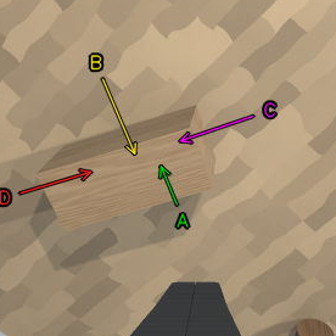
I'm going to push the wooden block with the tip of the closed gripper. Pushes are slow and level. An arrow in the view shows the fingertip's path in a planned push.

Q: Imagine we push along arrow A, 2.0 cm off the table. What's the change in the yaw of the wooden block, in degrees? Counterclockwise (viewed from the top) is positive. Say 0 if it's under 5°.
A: 16

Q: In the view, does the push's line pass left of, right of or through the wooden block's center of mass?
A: Right of it

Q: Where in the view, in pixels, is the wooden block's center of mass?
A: (133, 165)

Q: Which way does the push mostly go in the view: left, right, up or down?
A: up

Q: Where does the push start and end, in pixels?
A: From (177, 204) to (161, 166)
